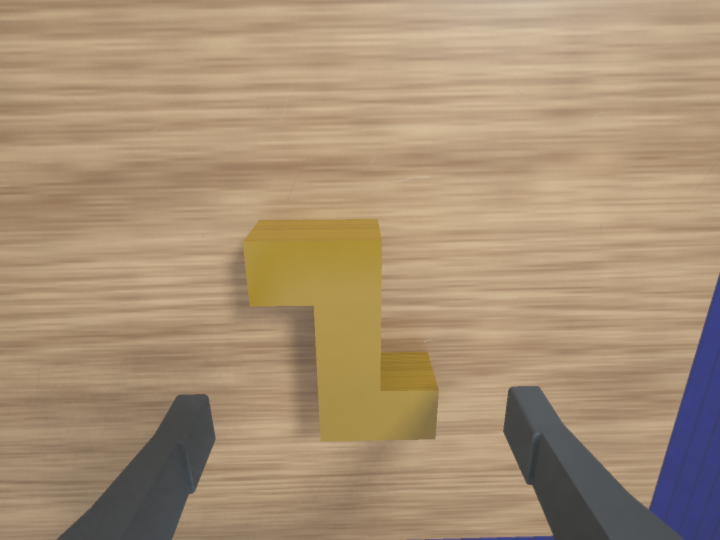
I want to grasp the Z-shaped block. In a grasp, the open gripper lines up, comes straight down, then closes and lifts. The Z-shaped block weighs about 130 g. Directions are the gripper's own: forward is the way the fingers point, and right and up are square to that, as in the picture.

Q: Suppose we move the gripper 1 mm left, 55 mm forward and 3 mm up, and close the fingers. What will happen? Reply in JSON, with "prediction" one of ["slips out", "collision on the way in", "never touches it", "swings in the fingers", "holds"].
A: {"prediction": "holds"}

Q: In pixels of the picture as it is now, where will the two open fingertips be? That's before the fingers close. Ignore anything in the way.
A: [243, 333] and [465, 328]

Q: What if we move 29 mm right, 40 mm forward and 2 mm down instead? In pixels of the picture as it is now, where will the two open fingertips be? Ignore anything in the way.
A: [305, 358] and [541, 352]

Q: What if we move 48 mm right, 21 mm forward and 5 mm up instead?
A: [347, 367] and [609, 360]

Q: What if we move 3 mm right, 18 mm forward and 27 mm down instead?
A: [241, 440] and [492, 434]
